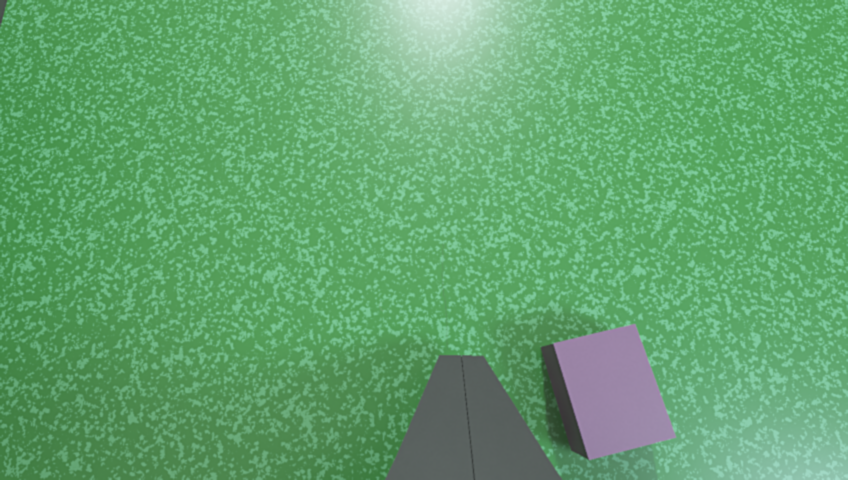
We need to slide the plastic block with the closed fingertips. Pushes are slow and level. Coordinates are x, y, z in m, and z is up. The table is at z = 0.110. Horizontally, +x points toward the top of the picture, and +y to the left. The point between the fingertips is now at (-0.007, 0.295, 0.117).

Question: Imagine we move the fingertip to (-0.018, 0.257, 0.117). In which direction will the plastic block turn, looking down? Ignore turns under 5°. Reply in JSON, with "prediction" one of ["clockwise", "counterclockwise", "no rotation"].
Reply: {"prediction": "counterclockwise"}
